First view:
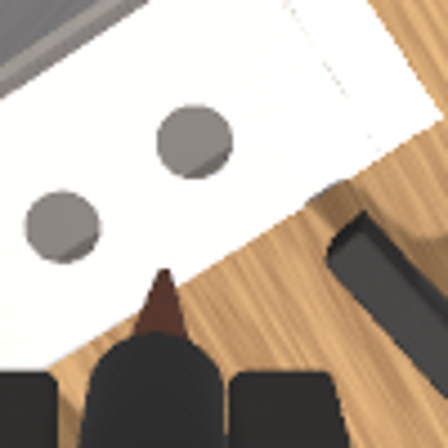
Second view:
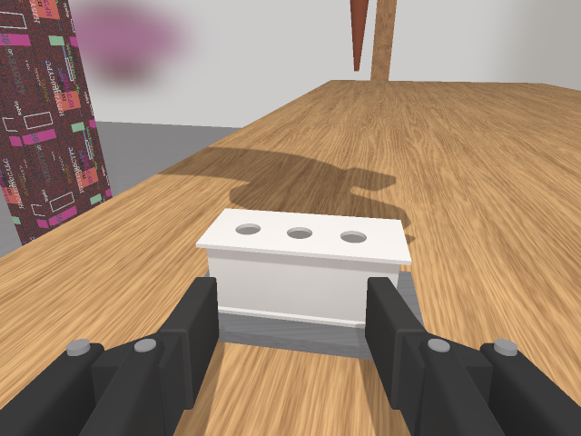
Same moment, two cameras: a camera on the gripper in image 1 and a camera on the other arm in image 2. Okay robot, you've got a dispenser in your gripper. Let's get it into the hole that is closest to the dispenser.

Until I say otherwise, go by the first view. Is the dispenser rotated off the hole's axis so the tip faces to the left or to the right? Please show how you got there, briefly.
Tip at (164,275)
30 mm back along its center line: (156,385)
If it were straight, that would be at (167,382)
The difference has a component of 11.0 px to the left
At about 11.34 px/mm, that's 11.0 / 11.34 = 1.0 mm
Its tail end leans asin(1.0 / 30) = 2° that way, so its tip points to the right
Final answer: Right
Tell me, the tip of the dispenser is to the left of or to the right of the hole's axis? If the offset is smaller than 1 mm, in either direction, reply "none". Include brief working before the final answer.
Tip at (164,275), hole at (194,142)
Gap along the axis ≈ 62.9 mm
Pushed straight in, it lands at (158,133)
Its miss has a component of 35.7 px to the left
Scale that way ≈ 7.18 px/mm
Offset = 35.7 / 7.18 = 5.0 mm
Final answer: Left
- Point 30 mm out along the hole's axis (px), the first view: (201,201)
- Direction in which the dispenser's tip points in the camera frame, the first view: [0.03, -0.22, 0.98]
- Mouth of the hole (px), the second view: (353,236)
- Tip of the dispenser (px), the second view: (356,71)
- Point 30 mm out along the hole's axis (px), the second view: (359,166)
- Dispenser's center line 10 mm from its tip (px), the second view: (357,39)
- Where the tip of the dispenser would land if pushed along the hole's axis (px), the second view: (345,231)
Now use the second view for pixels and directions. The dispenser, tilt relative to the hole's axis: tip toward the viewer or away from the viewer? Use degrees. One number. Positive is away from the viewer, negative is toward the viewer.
-1
